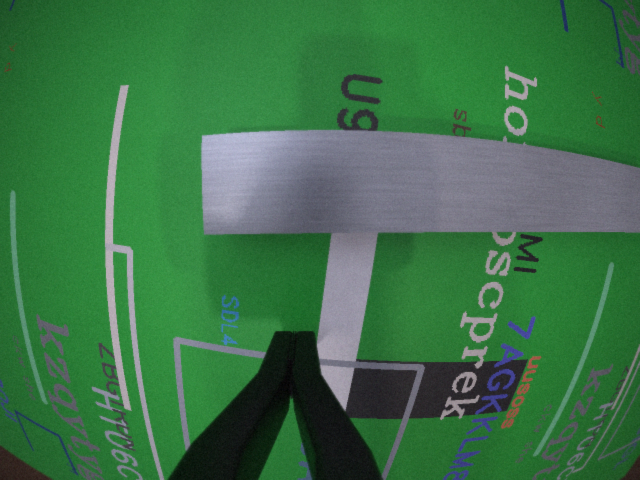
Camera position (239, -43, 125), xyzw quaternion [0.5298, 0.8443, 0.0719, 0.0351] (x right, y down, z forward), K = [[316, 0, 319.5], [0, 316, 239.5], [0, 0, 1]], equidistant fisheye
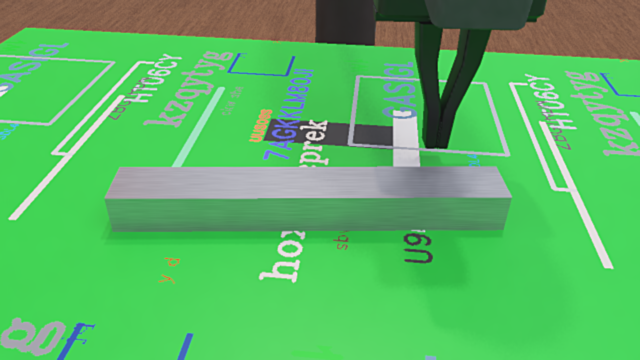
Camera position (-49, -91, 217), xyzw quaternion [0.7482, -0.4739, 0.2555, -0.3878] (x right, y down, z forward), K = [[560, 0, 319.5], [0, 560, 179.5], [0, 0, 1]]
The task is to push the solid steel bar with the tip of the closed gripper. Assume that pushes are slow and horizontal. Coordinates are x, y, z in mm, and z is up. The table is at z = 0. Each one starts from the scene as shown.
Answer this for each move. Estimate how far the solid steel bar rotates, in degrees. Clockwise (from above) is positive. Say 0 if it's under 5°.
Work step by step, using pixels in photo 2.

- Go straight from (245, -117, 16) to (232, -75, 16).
Center of mass: (309, 198)
Path: (568, 217) to (490, 210)
The line of the push goes through the center of mass.
That leaves almost no lever to turn it.
Answer: 0

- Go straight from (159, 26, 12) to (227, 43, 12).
Center of mass: (309, 198)
Path: (280, 239) to (306, 170)
Looking along the push, its line passes 8 mm left of the center of mass.
Pushing on the left turns it clockwise.
Answer: 20

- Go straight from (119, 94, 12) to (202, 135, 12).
Center of mass: (309, 198)
Path: (135, 247) to (169, 156)
Looking along the push, its line passes 95 mm left of the center of mass.
Pushing on the left turns it clockwise.
Answer: 28

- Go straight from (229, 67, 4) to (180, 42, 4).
Center of mass: (309, 198)
Path: (277, 170) to (273, 222)
Looking along the push, its line passes 22 mm right of the center of mass.
Pushing on the right turns it counterclockwise.
Answer: -18

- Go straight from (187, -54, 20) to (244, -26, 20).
Center of mass: (309, 198)
Path: (436, 240) to (416, 175)
Looking along the push, its line passes 67 mm right of the center of mass.
Pushing on the right turns it counterclockwise.
Answer: -17
